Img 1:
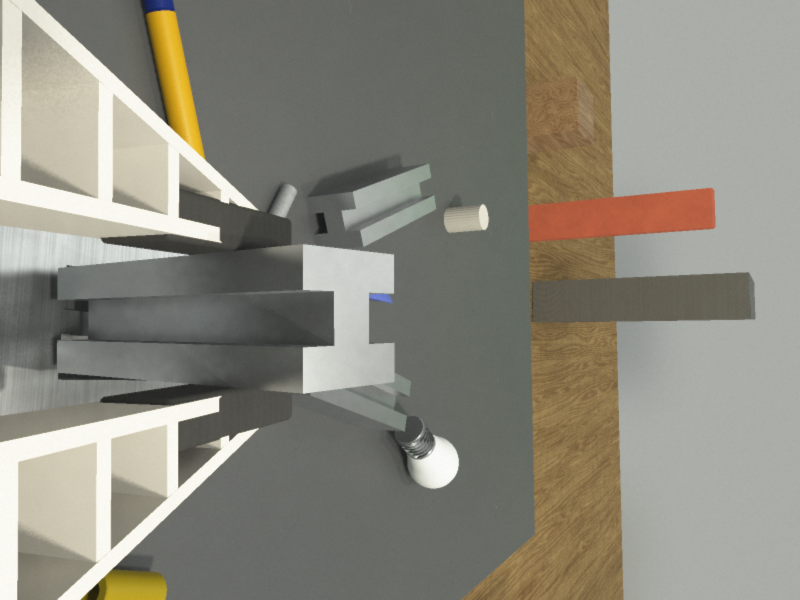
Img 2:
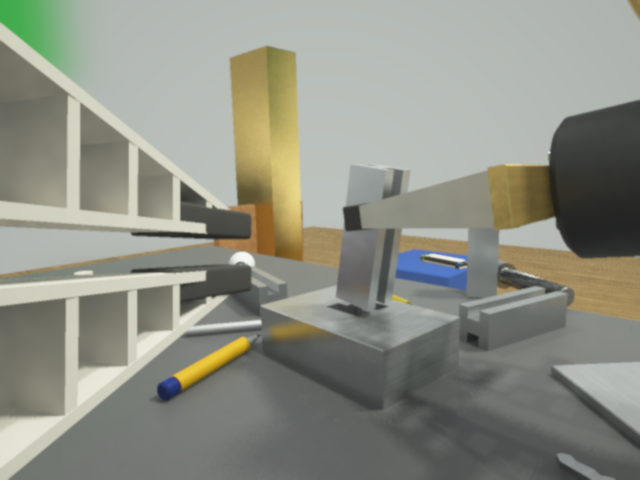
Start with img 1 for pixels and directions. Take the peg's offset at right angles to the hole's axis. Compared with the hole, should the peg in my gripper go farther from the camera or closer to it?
It should go farther from the camera.
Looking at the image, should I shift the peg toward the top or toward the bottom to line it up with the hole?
Shift it toward the bottom of the image.
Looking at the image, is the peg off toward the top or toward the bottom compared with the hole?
It's off toward the top of the image.
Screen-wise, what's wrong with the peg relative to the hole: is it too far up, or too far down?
It's too far up on the screen.
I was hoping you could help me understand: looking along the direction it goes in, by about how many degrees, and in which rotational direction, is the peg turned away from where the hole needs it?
5° counterclockwise
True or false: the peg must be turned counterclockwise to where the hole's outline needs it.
False
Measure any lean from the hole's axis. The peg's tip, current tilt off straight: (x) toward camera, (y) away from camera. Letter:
y
